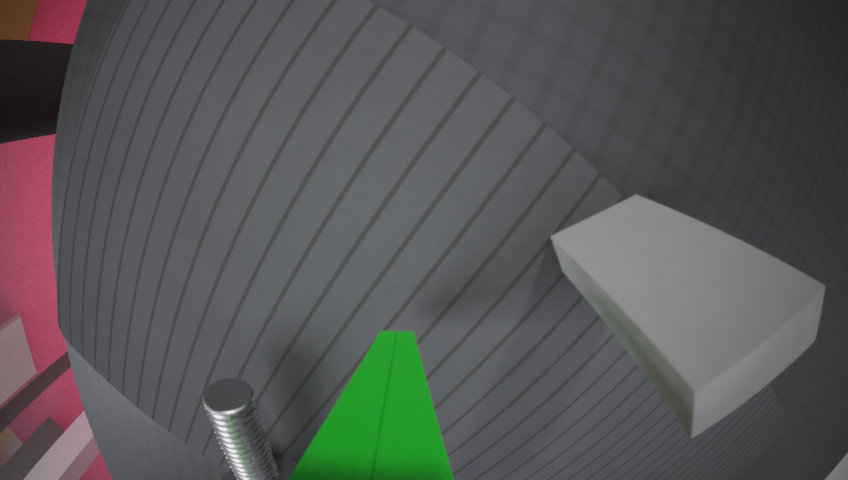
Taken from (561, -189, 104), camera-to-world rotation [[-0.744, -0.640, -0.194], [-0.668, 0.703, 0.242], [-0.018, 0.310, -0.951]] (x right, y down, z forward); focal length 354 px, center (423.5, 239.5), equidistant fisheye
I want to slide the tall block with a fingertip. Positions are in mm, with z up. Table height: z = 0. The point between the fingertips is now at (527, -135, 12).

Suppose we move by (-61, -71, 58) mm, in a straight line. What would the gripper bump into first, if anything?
Nothing

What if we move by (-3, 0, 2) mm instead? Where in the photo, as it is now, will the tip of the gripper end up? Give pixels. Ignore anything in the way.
(405, 350)

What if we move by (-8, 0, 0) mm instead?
(416, 354)
